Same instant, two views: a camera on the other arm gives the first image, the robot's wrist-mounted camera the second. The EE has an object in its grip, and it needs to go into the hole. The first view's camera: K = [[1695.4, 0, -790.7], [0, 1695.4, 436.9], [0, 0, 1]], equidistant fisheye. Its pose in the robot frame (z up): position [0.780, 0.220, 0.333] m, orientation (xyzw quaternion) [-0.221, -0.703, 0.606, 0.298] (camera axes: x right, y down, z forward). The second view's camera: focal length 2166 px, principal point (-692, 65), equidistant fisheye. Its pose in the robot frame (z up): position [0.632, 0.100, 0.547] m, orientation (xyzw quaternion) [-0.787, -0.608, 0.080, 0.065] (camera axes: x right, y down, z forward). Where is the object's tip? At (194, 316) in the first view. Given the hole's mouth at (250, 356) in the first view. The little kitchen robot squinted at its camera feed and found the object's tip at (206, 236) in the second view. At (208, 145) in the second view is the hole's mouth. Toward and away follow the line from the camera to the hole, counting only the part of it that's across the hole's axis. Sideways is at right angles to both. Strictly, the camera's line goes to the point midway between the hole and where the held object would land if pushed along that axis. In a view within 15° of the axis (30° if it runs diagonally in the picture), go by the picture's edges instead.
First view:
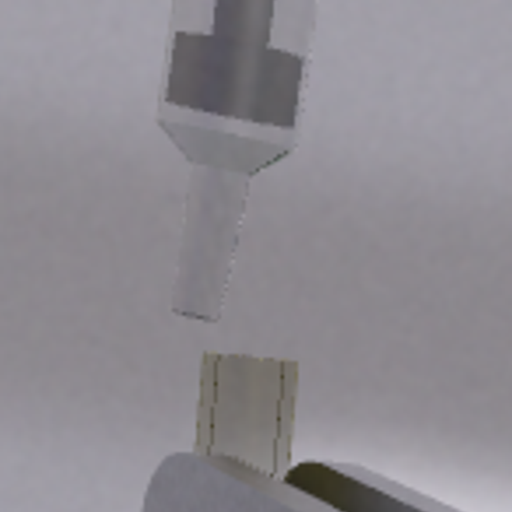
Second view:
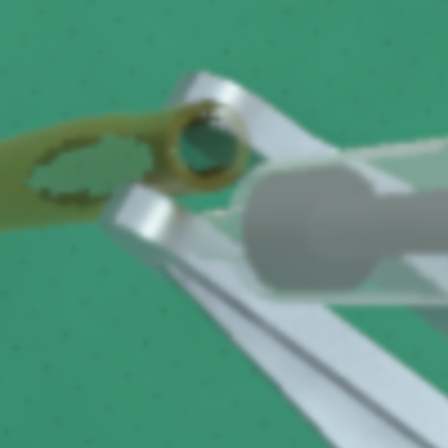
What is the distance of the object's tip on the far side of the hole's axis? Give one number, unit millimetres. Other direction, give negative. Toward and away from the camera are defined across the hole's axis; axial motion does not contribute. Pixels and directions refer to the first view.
-7.3
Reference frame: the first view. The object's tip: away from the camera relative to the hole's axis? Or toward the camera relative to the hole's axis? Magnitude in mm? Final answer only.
7.3 mm toward
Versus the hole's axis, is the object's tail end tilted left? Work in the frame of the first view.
No
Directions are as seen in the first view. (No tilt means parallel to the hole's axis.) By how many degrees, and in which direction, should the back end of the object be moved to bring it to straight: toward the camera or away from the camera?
4°, away from the camera
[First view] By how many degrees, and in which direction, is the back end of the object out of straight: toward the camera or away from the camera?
4°, toward the camera
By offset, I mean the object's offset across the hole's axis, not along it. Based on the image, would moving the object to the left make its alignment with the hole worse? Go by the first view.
Yes
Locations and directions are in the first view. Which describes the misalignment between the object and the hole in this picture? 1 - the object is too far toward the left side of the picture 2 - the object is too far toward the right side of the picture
1
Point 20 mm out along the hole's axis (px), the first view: (261, 137)
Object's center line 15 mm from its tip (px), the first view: (224, 147)
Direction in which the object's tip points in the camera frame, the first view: [-0.12, 0.96, 0.24]
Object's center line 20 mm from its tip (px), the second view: (308, 230)
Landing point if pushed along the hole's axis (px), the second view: (196, 237)
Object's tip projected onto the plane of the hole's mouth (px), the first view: (191, 352)
